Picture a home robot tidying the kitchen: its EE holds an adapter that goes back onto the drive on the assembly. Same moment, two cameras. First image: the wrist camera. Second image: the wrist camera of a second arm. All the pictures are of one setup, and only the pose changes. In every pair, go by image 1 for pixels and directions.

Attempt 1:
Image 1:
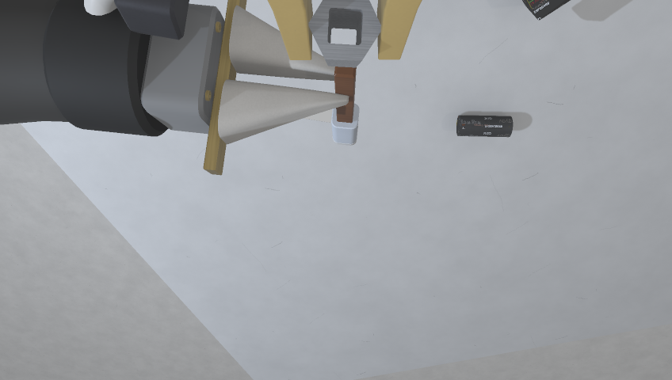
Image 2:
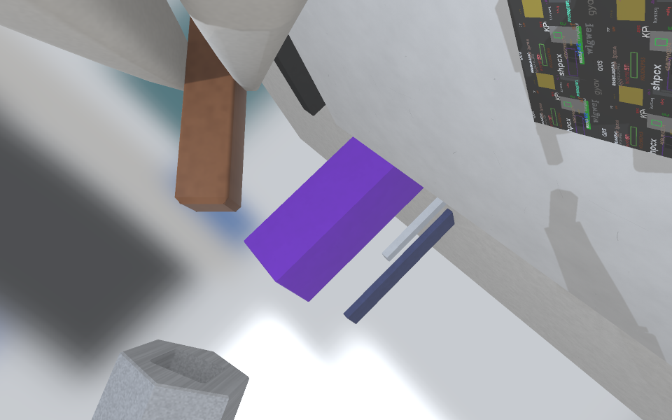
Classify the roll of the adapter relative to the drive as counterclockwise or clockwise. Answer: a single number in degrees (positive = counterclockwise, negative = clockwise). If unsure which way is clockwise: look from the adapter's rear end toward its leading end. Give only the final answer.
3
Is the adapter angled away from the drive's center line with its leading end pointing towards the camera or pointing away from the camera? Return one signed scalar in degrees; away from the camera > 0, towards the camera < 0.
20
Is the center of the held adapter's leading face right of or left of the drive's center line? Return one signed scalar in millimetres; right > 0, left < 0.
-0.9
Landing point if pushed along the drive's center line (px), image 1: (343, 69)
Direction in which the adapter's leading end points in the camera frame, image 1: [0.00, -0.21, 0.98]
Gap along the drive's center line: 27.2 mm

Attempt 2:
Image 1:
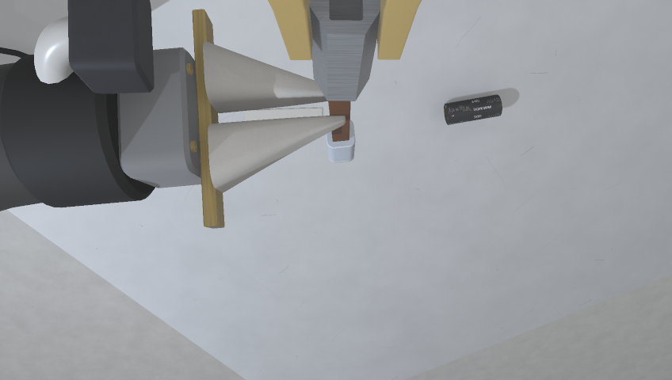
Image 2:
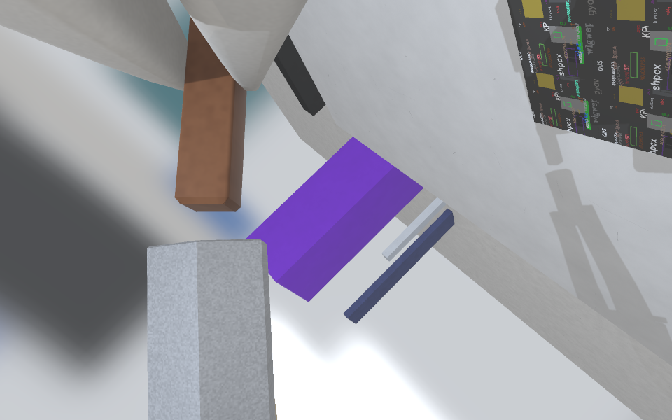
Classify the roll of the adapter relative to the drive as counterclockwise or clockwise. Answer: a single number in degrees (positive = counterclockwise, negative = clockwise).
-5
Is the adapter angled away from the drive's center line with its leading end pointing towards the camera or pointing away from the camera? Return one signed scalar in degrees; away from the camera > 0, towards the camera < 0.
-5
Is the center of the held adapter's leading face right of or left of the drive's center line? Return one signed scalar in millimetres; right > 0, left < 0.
1.3
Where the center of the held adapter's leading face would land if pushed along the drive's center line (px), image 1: (341, 84)
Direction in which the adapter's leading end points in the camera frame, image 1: [-0.02, 0.22, 0.98]
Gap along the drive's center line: 6.6 mm

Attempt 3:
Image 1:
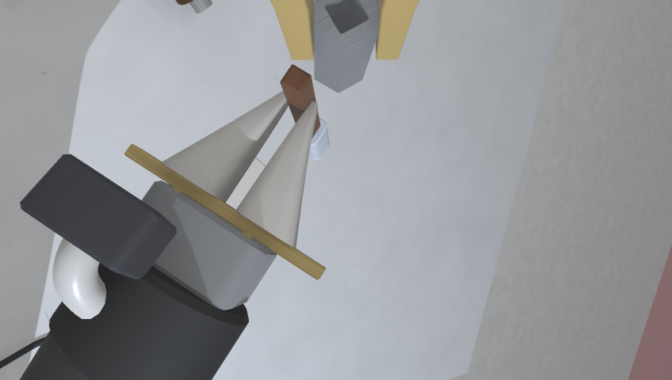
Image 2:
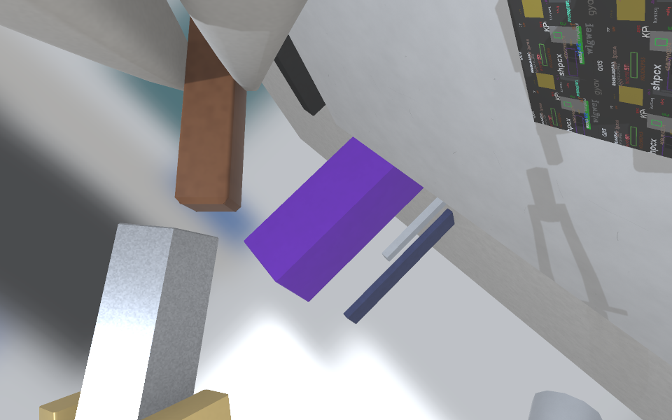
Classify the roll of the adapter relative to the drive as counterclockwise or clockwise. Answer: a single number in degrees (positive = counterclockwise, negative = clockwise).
-28
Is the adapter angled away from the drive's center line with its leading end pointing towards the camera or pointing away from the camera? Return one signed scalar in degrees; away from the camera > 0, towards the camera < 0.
5
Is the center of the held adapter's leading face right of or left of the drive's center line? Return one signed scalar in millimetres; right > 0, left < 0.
17.6
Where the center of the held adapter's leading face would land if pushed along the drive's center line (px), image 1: (338, 69)
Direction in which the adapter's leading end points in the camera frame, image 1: [-0.05, 0.06, 1.00]
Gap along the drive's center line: 3.0 mm

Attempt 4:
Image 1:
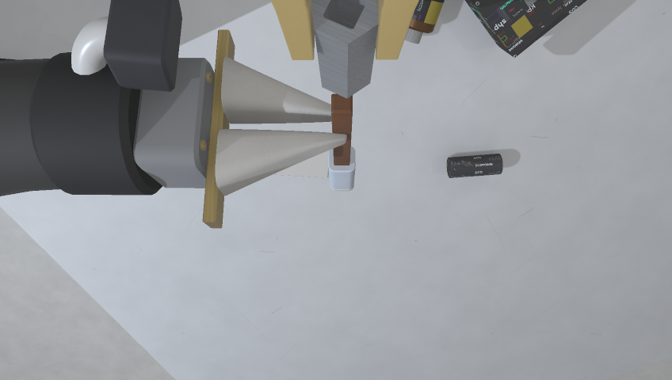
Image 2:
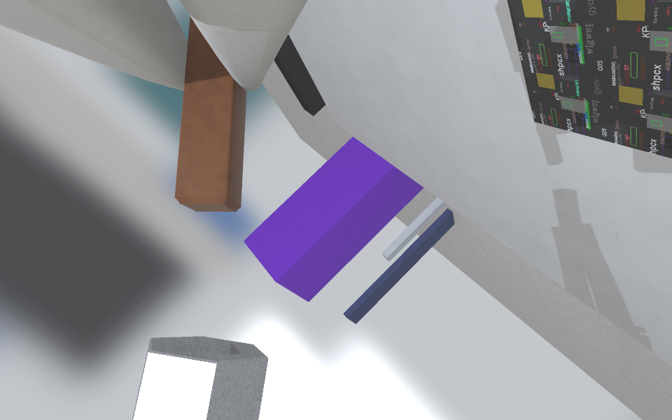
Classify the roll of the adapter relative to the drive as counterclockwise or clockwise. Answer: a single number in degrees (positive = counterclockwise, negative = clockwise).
-25
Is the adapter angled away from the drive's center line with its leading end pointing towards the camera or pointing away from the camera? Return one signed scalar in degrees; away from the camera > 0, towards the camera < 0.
8
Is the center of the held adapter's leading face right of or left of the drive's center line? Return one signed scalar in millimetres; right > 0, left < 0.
1.1
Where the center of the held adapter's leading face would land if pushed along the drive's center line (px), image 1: (344, 100)
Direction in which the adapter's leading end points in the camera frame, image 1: [0.02, 0.14, 0.99]
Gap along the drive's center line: 24.6 mm

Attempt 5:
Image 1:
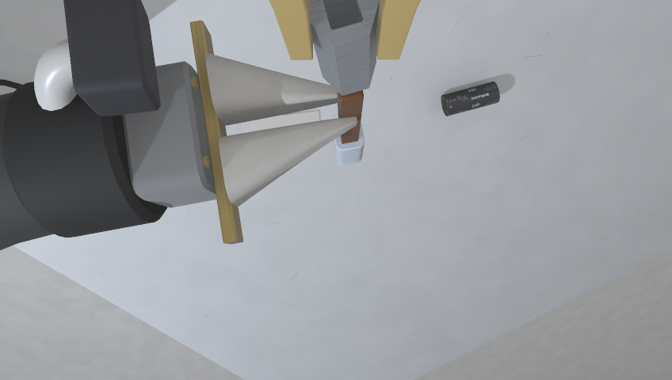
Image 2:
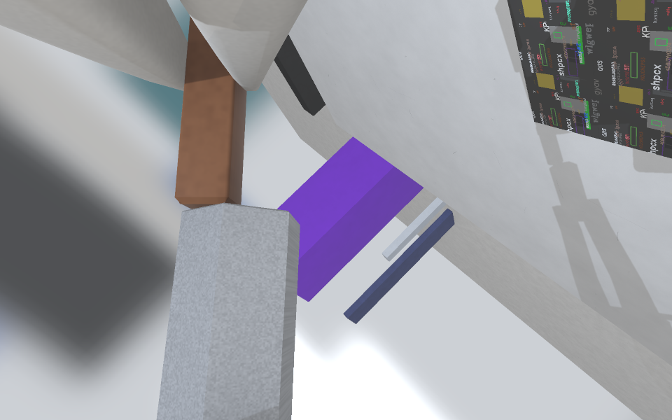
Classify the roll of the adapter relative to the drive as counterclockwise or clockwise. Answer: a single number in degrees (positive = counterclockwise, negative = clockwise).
4
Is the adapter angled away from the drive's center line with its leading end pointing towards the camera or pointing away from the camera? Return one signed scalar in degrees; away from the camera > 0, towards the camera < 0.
2
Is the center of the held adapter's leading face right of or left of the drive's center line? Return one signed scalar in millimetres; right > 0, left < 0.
-0.5
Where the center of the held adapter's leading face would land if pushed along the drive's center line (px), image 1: (349, 71)
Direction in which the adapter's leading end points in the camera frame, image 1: [0.07, 0.11, 0.99]
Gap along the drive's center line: 1.6 mm
